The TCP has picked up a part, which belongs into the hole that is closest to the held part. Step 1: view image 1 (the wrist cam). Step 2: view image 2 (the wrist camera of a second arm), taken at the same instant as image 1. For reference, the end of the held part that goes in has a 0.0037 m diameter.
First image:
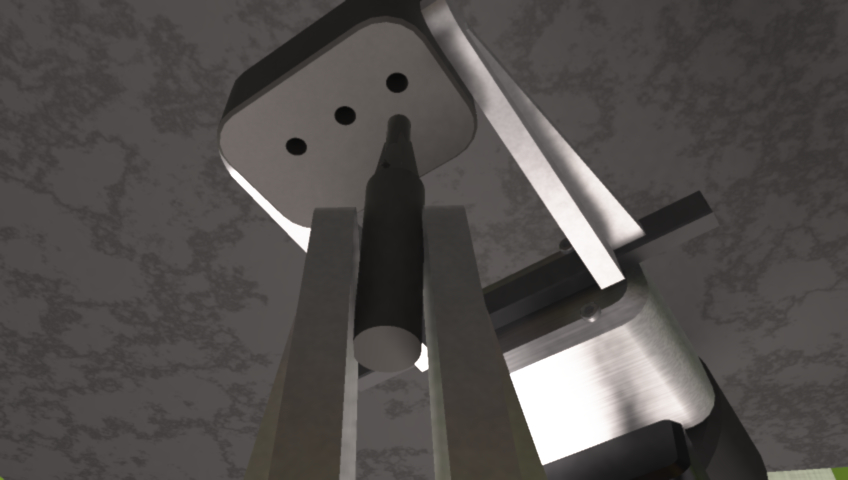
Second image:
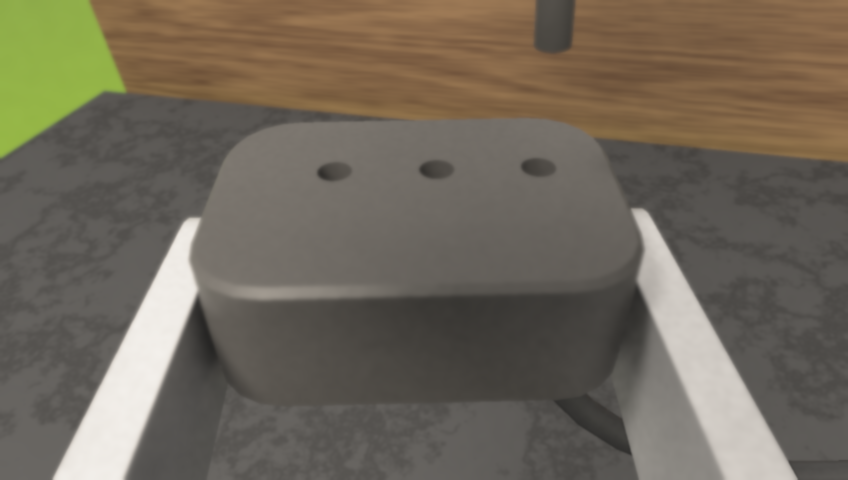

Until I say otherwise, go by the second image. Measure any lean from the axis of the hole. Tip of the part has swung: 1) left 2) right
2
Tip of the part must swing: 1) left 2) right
1
